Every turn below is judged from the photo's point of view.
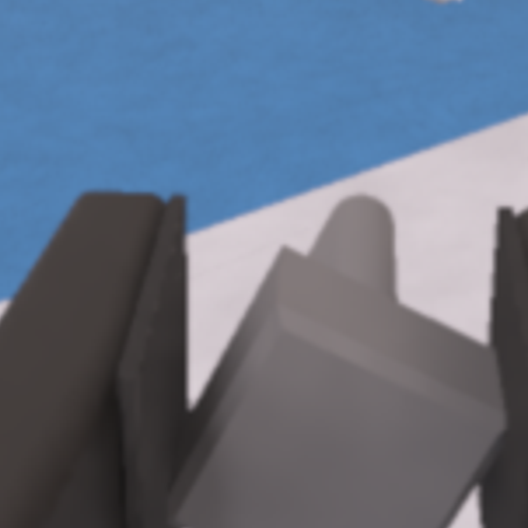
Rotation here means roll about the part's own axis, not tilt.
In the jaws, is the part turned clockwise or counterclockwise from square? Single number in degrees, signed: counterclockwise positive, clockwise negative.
-26
